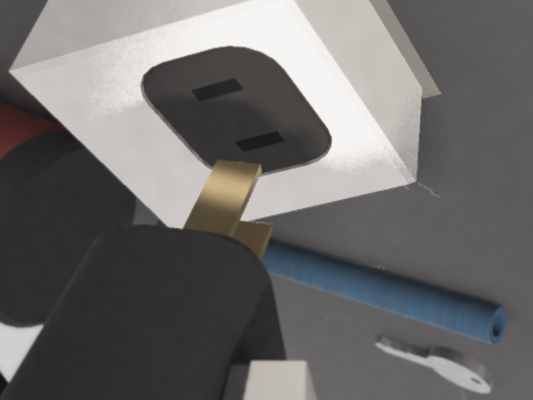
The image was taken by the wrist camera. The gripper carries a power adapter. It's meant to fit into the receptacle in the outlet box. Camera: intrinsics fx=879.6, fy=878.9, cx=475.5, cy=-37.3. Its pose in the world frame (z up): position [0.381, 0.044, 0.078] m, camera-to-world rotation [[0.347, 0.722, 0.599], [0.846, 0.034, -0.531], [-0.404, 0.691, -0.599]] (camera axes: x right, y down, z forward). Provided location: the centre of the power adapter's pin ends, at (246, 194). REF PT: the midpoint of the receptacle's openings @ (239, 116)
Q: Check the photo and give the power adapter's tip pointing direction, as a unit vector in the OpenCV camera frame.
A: [0.13, -0.55, 0.82]
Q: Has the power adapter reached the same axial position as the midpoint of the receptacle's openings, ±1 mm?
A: no
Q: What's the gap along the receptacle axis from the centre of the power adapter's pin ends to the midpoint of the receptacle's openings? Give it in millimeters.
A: 10.5 mm
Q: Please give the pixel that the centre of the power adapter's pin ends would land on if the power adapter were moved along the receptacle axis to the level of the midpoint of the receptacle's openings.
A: (260, 137)
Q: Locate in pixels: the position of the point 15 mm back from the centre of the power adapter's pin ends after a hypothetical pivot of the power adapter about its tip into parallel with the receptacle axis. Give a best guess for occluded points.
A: (224, 289)
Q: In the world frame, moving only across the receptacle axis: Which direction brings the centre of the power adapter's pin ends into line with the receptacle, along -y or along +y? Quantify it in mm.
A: 0.5 mm -y
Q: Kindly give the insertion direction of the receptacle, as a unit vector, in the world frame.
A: [0.00, -0.43, -0.90]
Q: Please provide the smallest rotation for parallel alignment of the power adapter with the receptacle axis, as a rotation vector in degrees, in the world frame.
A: [-5, 7, -3]
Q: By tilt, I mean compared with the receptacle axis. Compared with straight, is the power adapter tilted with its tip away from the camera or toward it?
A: It's tilted with its tip away from the camera.
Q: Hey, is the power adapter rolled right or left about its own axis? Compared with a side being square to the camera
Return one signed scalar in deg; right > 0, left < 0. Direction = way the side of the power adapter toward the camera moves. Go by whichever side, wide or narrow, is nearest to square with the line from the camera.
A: -24
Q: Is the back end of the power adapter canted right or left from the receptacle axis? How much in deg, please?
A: 9° left
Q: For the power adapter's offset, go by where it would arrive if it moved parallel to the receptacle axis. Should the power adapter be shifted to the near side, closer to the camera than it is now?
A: Yes
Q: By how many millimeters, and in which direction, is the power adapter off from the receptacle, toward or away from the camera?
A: 3.9 mm away from the camera
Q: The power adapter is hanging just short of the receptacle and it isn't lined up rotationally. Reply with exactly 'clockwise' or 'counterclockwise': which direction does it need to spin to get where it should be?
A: counterclockwise
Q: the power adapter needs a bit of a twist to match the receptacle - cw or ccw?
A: ccw
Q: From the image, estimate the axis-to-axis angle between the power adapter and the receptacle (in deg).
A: 10
